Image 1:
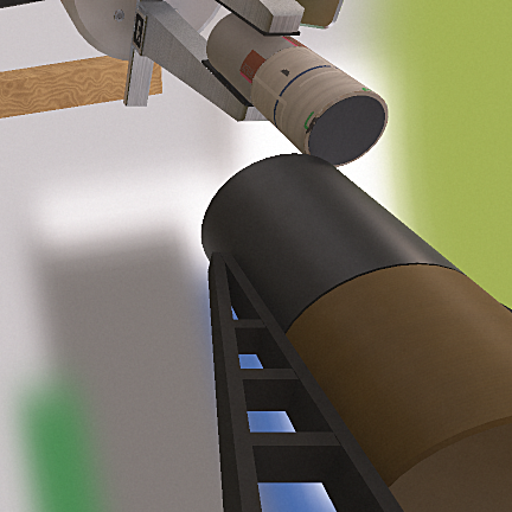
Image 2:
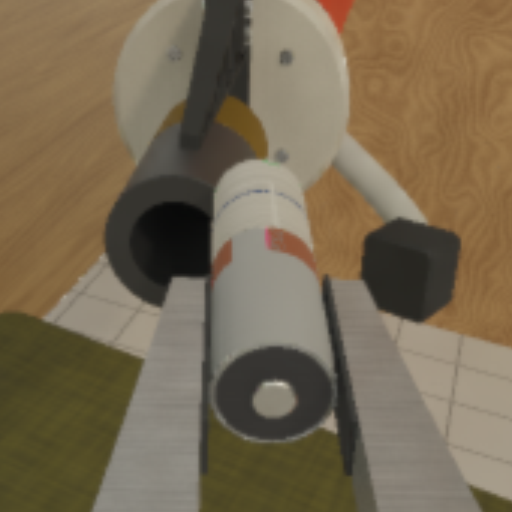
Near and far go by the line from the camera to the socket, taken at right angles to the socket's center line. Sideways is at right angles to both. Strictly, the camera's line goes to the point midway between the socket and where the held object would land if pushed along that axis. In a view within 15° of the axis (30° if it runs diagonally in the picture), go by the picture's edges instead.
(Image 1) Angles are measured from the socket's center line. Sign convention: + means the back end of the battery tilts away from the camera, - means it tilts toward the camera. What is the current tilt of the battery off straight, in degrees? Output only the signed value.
-7
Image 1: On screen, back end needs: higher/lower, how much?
Lower, 2°
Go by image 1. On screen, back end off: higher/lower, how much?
Higher, 2°
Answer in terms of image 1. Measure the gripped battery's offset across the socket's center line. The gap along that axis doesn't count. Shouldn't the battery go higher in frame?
No
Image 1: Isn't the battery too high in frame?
Yes
